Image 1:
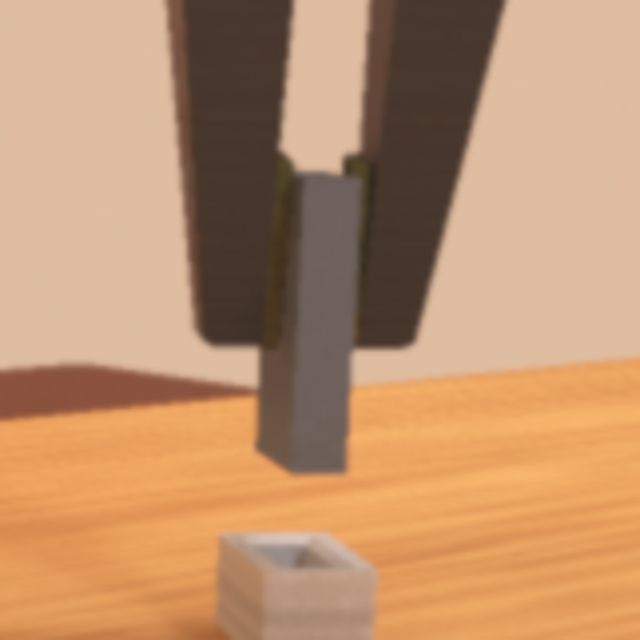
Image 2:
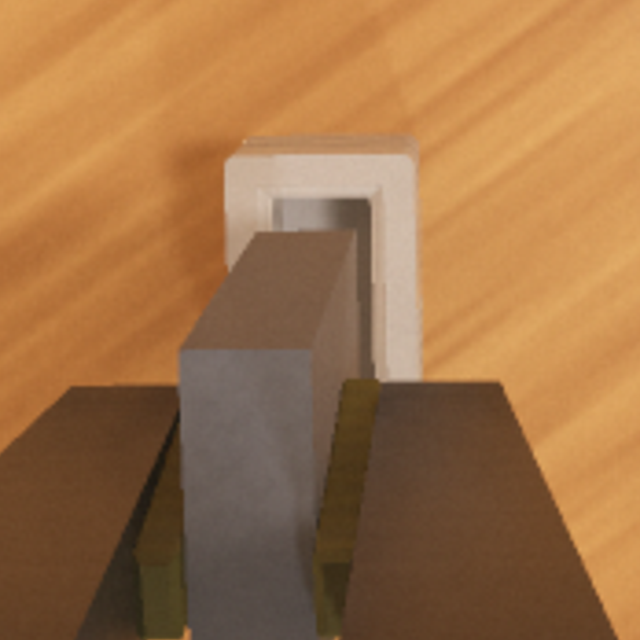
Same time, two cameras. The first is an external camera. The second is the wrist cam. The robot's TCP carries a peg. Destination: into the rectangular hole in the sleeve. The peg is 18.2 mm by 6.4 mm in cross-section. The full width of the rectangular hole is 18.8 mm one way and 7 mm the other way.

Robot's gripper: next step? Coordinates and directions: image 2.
It's lined up and straight, so guide it straight in.

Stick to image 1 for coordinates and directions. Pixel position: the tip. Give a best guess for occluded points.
(299, 462)

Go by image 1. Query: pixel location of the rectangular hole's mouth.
(295, 550)

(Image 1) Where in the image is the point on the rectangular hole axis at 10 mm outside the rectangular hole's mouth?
(299, 465)

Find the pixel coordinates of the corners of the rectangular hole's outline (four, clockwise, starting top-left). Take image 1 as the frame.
(248, 536), (305, 536), (345, 565), (284, 565)

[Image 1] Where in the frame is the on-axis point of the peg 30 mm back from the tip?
(311, 199)

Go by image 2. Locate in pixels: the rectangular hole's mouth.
(323, 330)

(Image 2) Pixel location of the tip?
(310, 367)

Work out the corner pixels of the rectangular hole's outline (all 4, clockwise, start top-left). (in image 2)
(269, 199), (369, 198), (375, 457), (277, 459)

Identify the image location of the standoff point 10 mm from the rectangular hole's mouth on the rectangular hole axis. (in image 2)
(310, 364)

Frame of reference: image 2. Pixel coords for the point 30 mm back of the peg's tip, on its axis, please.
(256, 512)

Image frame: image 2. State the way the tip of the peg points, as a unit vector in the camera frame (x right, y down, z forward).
[-0.01, -0.16, 0.99]

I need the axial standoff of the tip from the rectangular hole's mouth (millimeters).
10.3 mm

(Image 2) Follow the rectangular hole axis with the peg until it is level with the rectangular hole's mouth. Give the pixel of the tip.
(323, 331)

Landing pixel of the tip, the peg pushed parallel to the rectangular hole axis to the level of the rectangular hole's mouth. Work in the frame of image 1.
(295, 551)
